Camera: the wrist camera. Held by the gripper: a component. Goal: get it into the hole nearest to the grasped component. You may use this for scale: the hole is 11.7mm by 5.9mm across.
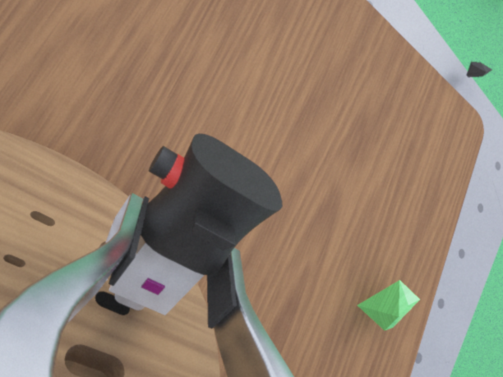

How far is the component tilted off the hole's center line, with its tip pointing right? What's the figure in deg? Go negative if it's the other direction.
0

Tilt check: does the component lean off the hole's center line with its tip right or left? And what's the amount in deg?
0°

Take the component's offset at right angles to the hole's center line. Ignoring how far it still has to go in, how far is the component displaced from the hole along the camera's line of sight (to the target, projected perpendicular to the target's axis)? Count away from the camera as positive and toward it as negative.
+3.4 mm

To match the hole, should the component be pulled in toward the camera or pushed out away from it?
Pulled in

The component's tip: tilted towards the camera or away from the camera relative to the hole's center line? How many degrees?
3° away

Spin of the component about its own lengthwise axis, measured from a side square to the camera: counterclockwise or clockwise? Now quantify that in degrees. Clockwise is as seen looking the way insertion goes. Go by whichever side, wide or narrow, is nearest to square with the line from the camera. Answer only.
21° counterclockwise

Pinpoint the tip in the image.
[129, 300]

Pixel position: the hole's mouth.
[112, 303]

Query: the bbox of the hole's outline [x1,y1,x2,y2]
[95, 291, 129, 315]

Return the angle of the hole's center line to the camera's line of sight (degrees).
43

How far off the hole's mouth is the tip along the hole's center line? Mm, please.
1.5 mm

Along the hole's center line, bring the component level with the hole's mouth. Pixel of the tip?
[126, 303]
